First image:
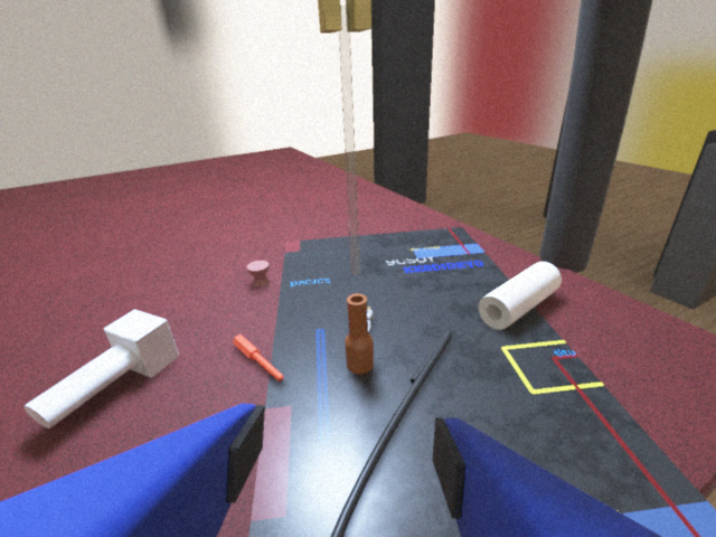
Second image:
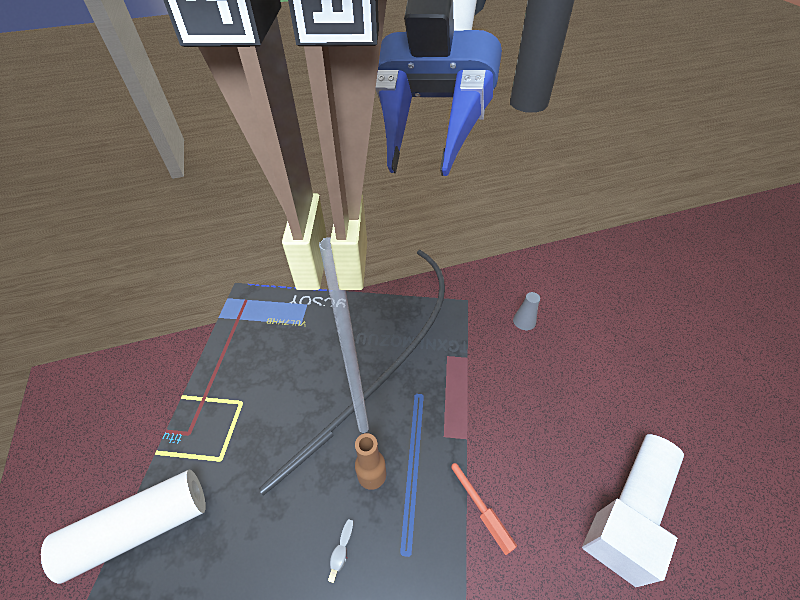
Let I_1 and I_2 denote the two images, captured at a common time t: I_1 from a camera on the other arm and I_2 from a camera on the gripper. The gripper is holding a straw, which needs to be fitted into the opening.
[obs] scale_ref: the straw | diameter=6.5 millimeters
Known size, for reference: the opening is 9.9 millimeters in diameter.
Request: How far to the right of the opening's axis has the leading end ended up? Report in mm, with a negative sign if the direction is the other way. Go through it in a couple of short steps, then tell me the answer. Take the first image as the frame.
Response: Leading end at [355, 272], opening at [356, 299]
Gap along the axis ≈ 23.7 mm
Pushed straight in, it lands at [357, 300]
Its miss has a component of 0.3 px right
Scale that way ≈ 1.33 px/mm
Offset = 0.3 / 1.33 = 0.2 mm
Answer: 0.2
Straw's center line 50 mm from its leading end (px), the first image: [352, 207]
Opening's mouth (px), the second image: [366, 444]
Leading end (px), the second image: [363, 428]
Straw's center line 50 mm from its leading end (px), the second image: [356, 391]
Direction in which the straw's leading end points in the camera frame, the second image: [0.01, 0.63, 0.78]
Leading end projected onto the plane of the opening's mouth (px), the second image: [366, 441]
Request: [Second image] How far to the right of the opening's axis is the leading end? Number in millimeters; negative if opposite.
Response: 0.4
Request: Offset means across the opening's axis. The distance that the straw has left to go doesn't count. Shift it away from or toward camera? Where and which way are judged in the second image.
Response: Toward
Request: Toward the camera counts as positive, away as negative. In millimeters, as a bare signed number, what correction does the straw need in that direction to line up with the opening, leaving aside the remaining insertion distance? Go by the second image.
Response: 1.5
